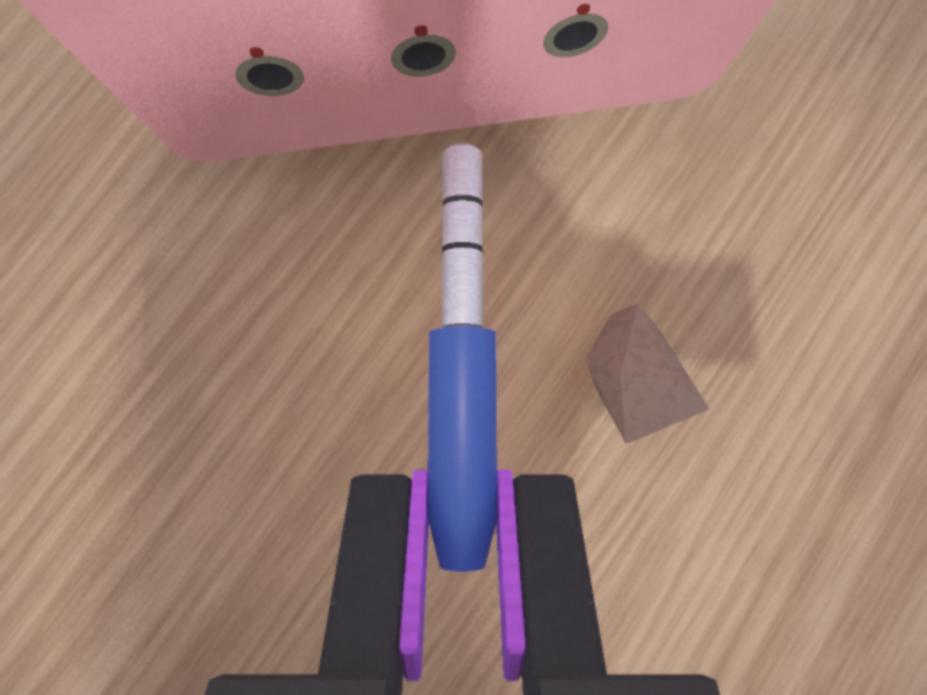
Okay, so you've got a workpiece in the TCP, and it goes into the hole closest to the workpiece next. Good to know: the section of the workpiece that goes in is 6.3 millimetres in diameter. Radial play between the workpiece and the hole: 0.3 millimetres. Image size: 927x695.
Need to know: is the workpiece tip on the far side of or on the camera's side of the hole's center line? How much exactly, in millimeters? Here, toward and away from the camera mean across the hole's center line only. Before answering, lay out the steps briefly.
Tip at (462, 149), hole at (423, 56)
Gap along the axis ≈ 14.5 mm
Pushed straight in, it lands at (449, 66)
Its miss has a component of 14.6 px away from the camera
Scale that way ≈ 3.84 px/mm
Offset = 14.6 / 3.84 = 3.8 mm
Final answer: far side, 3.8 mm
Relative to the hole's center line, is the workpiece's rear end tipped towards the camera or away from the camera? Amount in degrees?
towards, 1 deg
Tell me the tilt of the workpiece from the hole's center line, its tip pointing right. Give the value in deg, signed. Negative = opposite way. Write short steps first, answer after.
Tip at (462, 149)
50 mm back along its center line: (462, 465)
If it were straight, that would be at (510, 461)
The difference has a component of 47.9 px left
At about 6.71 px/mm, that's 47.9 / 6.71 = 7.1 mm
Its rear end leans asin(7.1 / 50) = 8° that way, so its tip points right
Final answer: 8
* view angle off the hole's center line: 56 deg
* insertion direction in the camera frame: [-0.14, -0.98, 0.14]
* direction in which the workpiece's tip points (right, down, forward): [0.00, -0.99, 0.14]
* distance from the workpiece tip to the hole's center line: 5.5 mm
